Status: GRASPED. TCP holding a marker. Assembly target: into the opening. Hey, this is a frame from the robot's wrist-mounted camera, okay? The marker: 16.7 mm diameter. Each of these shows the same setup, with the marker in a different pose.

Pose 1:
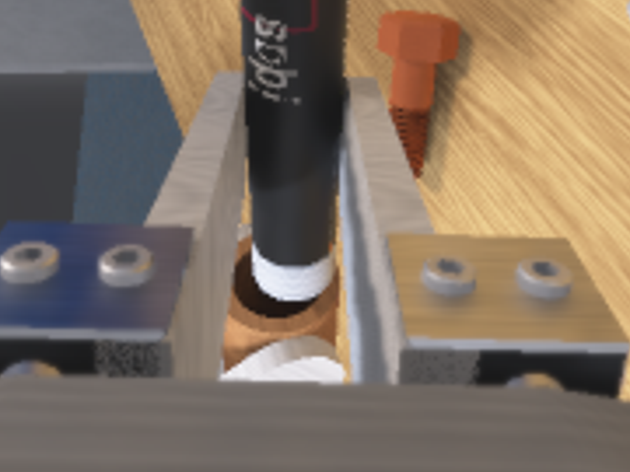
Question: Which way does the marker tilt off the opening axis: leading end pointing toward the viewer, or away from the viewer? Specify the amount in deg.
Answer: 0°
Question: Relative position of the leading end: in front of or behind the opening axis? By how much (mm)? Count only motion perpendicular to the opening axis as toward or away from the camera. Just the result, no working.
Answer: in front, 0.2 mm

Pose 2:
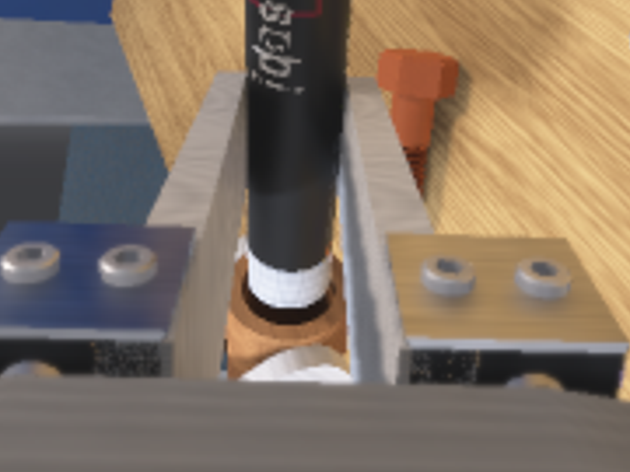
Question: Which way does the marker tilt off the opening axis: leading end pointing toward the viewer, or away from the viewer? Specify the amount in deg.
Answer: 0°
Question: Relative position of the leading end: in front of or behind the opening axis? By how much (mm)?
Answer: 0.0 mm

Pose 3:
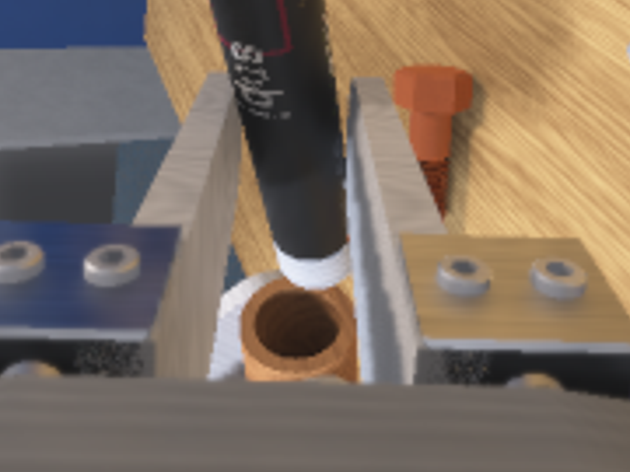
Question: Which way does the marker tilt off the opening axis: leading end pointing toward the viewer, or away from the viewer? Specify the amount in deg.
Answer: away, 10°
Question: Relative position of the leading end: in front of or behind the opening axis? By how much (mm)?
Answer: behind, 2.4 mm

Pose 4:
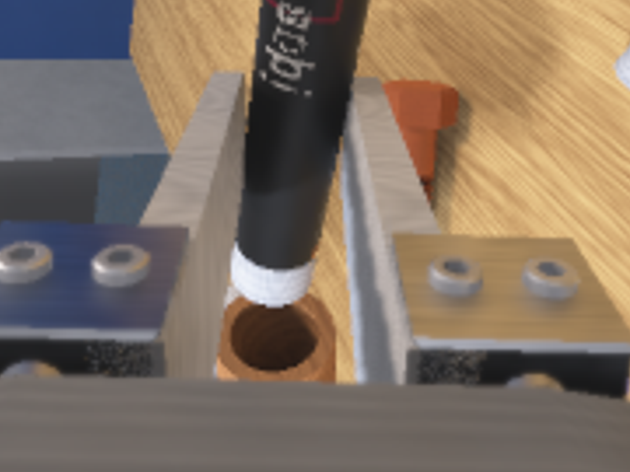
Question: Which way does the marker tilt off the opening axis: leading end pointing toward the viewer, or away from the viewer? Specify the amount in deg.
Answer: away, 3°
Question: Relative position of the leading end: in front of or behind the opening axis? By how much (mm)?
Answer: behind, 1.7 mm

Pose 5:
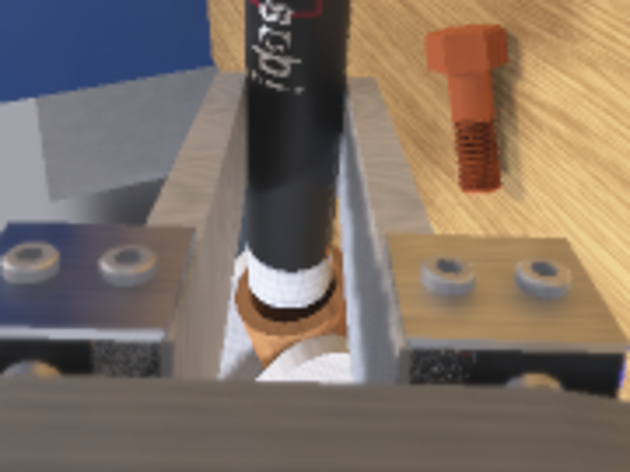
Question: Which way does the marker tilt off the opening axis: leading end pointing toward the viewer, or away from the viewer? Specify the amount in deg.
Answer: away, 5°
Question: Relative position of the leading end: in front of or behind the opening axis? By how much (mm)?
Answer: in front, 5.3 mm

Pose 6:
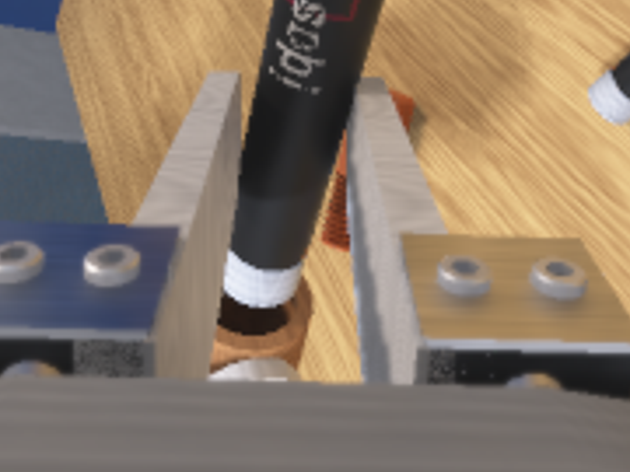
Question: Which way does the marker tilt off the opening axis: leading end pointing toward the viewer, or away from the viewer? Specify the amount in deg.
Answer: away, 2°
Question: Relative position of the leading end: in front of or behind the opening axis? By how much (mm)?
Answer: behind, 2.8 mm
